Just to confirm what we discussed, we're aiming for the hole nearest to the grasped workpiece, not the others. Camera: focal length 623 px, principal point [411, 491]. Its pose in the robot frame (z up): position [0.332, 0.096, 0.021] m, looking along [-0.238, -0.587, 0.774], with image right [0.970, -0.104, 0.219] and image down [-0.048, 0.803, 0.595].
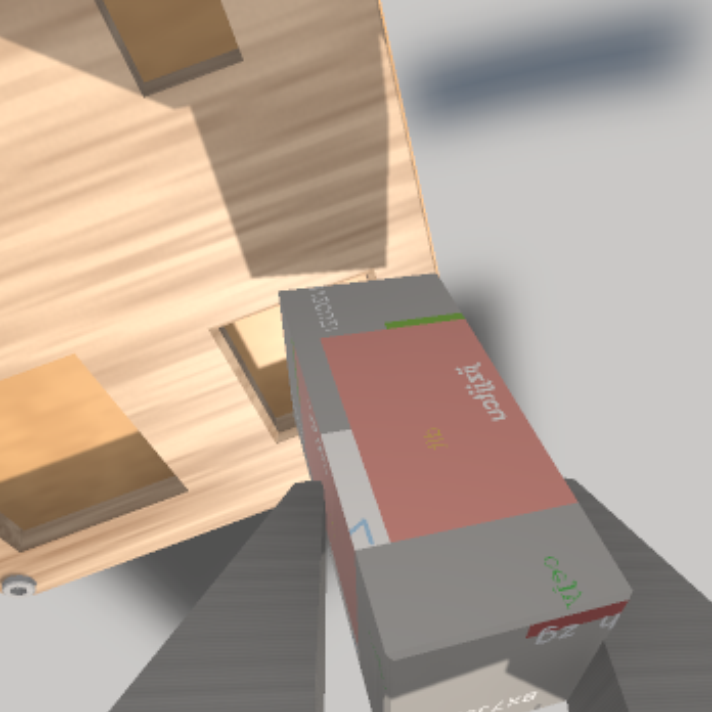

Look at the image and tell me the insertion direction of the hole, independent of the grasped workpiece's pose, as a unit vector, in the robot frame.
[-0.37, -0.93, 0.00]
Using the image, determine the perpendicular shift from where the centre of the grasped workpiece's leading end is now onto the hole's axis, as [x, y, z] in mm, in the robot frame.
[-7.6, 3.0, 14.5]
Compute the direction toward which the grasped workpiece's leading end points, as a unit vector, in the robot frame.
[-0.39, -0.92, -0.02]
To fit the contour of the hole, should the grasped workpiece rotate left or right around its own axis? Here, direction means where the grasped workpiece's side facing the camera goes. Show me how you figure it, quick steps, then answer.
Across its leading end, its midline runs from [289, 357] to [427, 337]
Matched to the hole, that would run from [294, 372] to [425, 322]
So it's rolled about 16° right
Answer: Left
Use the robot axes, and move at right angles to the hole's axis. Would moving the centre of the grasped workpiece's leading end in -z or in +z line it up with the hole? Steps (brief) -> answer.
Move right ≈ -7.2 mm, along [0.93, -0.37, 0.06]
Move away from the camera ≈ 15.0 mm, along [-0.06, 0.02, 1.00]
z: -7.2 × 0.06 + 15.0 × 1.0 = 14.6 mm
Answer: +z
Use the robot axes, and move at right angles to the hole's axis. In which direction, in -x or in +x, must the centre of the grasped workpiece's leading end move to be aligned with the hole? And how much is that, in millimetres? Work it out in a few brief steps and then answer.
Move right ≈ -7.2 mm, along [0.93, -0.37, 0.06]
Move away from the camera ≈ 15.0 mm, along [-0.06, 0.02, 1.00]
x: -7.2 × 0.93 + 15.0 × -0.06 = -7.6 mm
Answer: 7.6 mm -x
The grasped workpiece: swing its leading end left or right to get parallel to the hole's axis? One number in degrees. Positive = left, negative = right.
-1
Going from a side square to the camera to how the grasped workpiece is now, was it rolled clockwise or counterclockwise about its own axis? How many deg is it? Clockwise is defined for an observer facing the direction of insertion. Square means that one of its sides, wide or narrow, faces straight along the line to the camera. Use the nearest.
17° clockwise
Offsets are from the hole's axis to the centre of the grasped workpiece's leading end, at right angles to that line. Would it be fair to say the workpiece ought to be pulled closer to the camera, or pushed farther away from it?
pushed
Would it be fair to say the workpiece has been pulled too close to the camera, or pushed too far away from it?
pulled
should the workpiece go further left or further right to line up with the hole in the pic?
further left
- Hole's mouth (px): [320, 364]
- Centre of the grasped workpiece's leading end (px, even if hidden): [360, 347]
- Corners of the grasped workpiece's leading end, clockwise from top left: [281, 292], [431, 274], [422, 391], [296, 411]
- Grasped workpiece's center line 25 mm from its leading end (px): [407, 463]
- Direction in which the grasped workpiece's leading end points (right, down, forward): [-0.29, -0.73, 0.62]
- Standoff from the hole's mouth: 18.5 mm
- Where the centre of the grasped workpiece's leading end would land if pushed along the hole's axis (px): [336, 283]
